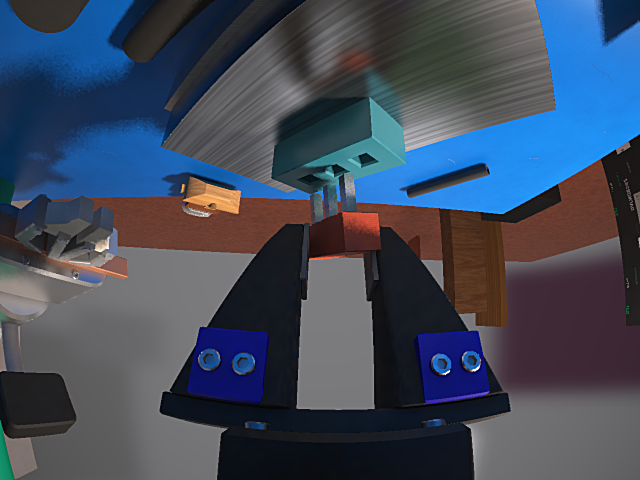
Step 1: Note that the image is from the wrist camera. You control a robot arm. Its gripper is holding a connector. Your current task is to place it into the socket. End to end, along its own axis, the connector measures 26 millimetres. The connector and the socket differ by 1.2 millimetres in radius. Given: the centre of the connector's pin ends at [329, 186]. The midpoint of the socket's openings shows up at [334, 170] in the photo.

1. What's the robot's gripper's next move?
Swing the connector's rear end 6° left and 7° towards the camera, pivoting on its leading end. Turn it 21° clockwise, as seen from its rear end. Move the connector 1.9 mm right and 7.9 mm towards the camera. Then guide it straight in.

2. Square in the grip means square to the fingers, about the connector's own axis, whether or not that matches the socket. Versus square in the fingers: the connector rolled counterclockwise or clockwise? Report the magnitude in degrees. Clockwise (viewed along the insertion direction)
Clockwise, 25°
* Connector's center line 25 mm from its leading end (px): [334, 254]
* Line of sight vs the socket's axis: 63°
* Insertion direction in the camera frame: [0.03, -0.97, 0.23]
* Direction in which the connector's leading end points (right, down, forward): [-0.07, -0.99, 0.11]
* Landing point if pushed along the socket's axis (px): [329, 180]
